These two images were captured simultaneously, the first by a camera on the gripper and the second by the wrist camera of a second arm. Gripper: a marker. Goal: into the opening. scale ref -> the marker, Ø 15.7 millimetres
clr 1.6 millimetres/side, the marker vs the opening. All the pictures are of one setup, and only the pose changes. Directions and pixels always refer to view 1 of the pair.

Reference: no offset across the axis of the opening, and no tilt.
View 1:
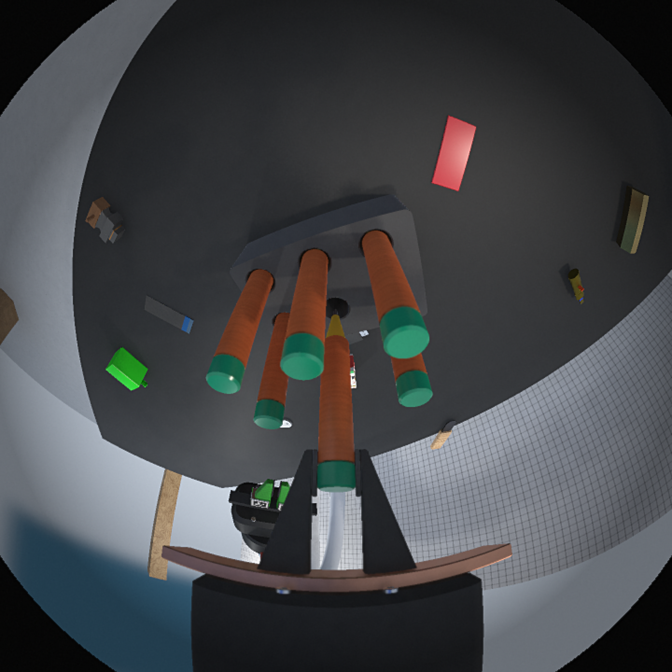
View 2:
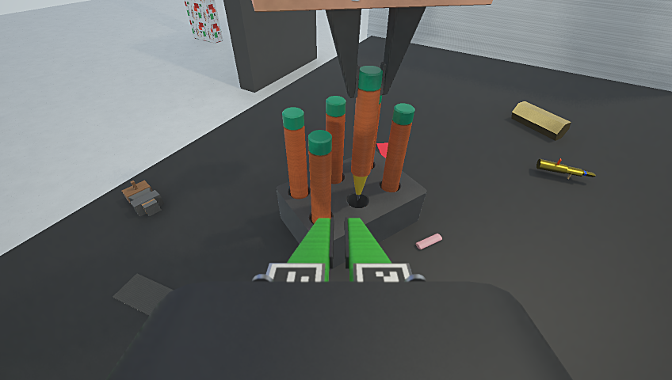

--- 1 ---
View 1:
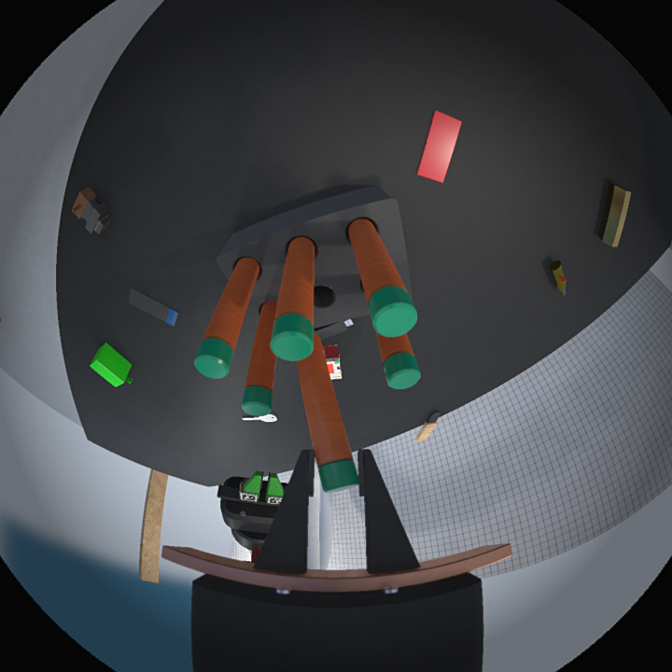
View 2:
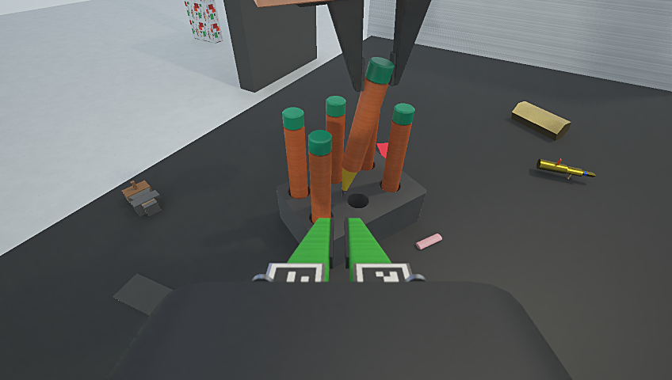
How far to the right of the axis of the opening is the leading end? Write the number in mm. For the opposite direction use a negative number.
-14.4
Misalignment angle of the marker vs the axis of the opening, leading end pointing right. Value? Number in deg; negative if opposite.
-10
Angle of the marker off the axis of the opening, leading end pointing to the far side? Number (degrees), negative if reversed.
-2
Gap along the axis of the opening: 8.2 mm

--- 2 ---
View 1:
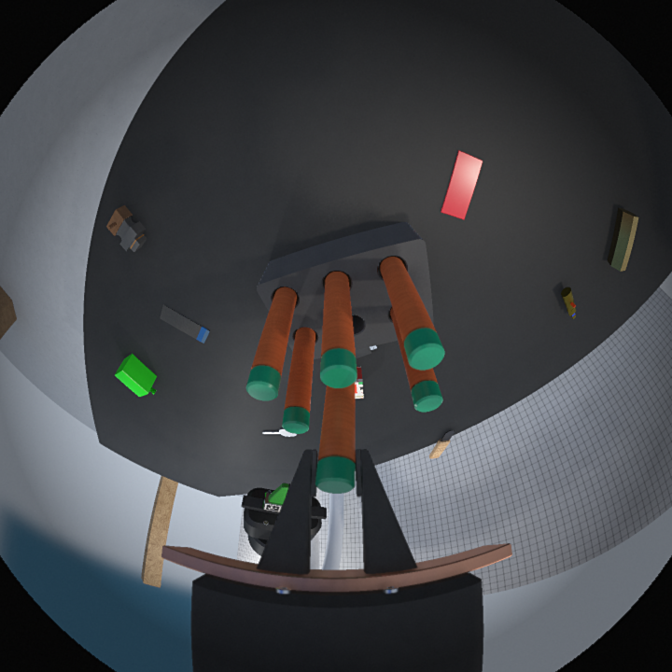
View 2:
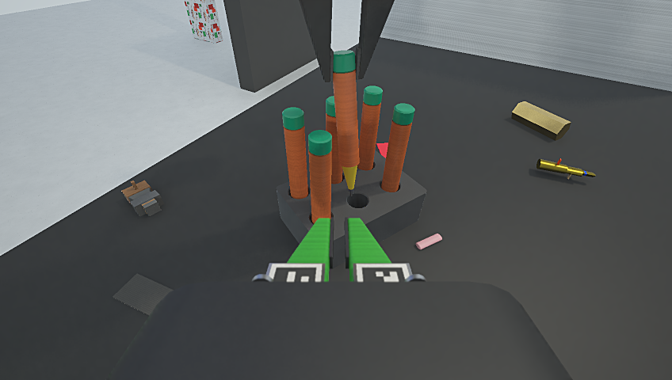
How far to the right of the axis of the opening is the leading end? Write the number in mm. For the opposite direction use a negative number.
-6.6
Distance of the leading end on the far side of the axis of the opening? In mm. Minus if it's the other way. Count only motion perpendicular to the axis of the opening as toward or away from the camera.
+0.6
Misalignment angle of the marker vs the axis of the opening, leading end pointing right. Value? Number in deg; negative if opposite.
+3
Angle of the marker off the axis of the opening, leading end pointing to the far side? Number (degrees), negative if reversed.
+10
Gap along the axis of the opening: 7.6 mm

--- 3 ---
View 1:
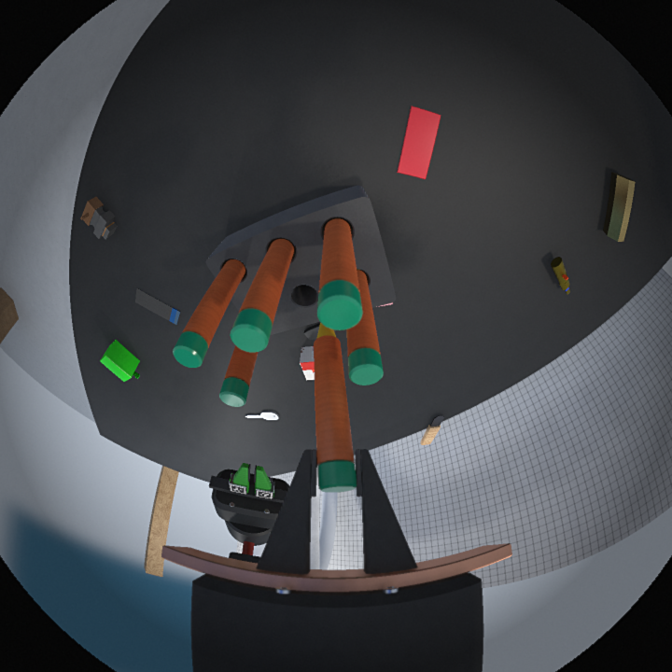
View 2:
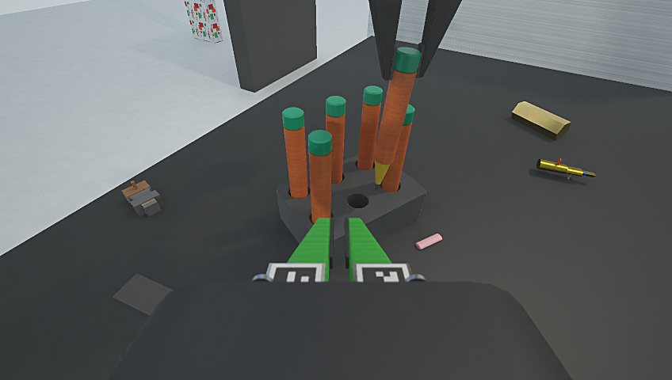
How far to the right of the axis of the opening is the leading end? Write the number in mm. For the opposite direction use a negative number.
+15.0
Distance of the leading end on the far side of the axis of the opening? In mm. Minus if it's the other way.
+1.1
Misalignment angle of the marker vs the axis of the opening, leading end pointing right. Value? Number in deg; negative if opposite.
-4
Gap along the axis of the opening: 11.5 mm

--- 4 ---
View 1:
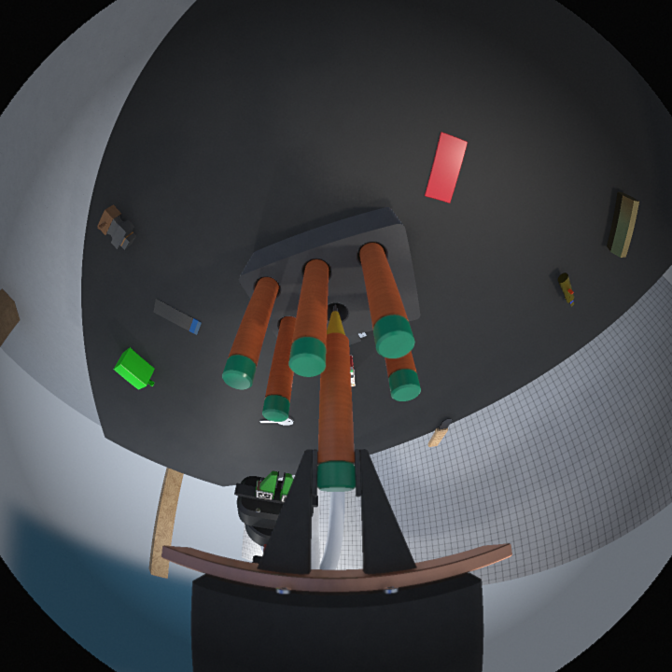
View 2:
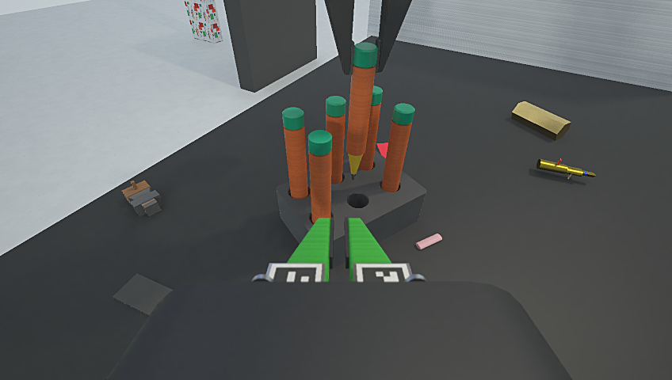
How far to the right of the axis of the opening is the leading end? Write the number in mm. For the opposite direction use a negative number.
-0.2
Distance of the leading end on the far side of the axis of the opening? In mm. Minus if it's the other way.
-15.7
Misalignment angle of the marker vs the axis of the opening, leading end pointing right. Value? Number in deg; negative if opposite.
0
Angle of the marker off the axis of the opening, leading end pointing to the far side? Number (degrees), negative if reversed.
-2
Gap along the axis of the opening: 10.6 mm

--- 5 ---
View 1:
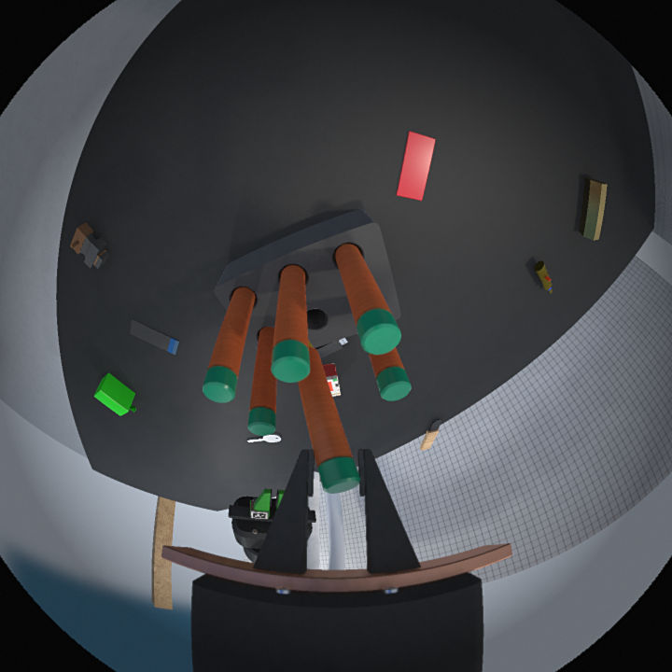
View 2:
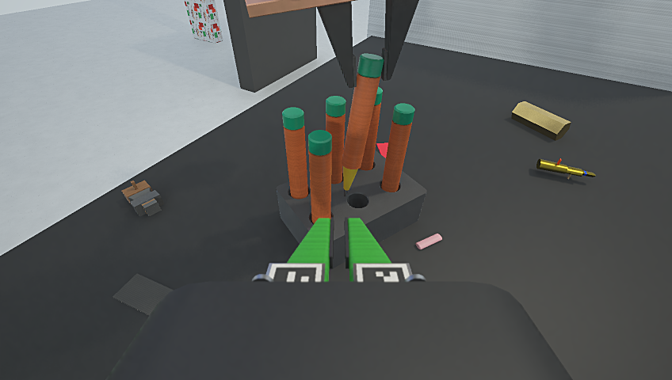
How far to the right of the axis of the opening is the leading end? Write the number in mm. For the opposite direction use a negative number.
-11.8
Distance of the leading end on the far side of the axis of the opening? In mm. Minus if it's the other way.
-0.3
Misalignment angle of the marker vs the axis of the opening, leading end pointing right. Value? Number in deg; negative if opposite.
-8
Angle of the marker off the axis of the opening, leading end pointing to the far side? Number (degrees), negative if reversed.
+4
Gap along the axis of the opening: 6.4 mm
